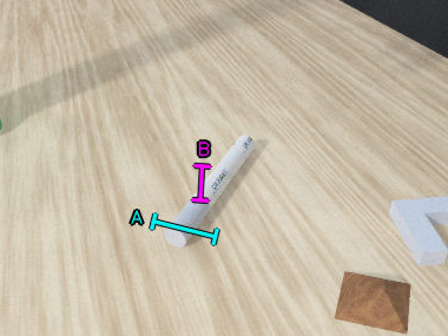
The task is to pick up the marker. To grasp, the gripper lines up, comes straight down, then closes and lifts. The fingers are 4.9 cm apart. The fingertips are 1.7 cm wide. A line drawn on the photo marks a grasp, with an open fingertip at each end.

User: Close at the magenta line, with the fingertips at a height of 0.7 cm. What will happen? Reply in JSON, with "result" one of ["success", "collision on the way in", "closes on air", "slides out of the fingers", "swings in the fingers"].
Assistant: {"result": "collision on the way in"}
